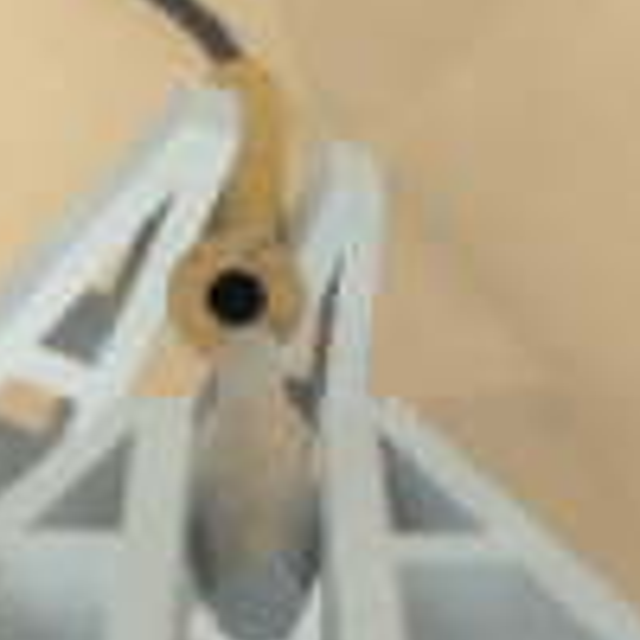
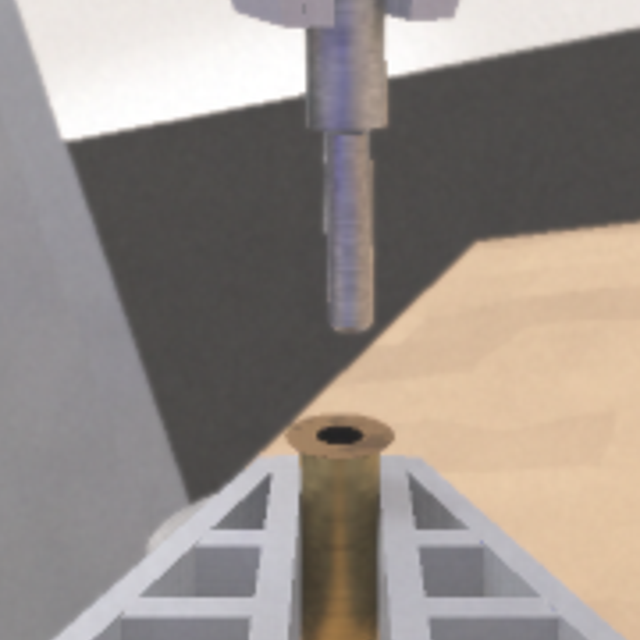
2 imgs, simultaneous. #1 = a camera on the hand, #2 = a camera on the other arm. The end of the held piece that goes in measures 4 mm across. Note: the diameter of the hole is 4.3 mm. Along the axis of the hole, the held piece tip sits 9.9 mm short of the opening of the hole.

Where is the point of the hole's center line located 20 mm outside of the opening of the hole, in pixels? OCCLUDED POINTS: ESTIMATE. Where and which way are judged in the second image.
(339, 219)
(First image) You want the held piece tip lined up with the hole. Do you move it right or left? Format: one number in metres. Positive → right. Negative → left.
-0.0011
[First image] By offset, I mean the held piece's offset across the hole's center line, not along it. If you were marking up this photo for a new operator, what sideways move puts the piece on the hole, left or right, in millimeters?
Left, 1.1 mm
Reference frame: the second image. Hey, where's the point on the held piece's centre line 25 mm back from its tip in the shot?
(344, 43)
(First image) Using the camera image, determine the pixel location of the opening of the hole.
(236, 298)
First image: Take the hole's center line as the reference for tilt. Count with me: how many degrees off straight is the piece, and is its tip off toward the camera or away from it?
4.5 degrees, away from the camera.
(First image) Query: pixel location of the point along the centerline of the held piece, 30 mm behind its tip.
(255, 530)
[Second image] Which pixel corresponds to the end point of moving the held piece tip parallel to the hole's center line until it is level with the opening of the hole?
(351, 433)
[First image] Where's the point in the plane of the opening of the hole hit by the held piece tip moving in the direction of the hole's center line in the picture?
(252, 297)
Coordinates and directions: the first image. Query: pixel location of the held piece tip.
(252, 353)
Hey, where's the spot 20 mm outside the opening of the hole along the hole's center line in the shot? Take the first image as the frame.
(233, 417)
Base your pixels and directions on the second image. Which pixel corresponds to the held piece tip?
(351, 328)
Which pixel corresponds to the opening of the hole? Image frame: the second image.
(339, 435)
